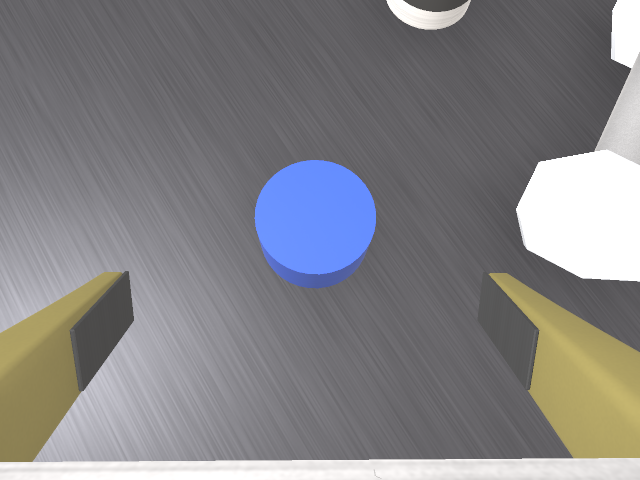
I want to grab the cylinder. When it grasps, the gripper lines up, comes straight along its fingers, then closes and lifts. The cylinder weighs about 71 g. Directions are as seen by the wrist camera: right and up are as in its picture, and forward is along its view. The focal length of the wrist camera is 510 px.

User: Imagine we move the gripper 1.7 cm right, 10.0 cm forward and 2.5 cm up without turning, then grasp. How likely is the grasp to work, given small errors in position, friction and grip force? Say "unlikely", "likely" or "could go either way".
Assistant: likely

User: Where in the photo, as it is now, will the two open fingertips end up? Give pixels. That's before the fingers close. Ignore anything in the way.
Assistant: (239, 224) and (451, 225)

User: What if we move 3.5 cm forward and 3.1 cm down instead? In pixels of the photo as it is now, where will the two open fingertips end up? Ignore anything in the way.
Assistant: (166, 369) and (450, 368)

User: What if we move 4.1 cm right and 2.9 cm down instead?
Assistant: (267, 393) and (613, 392)
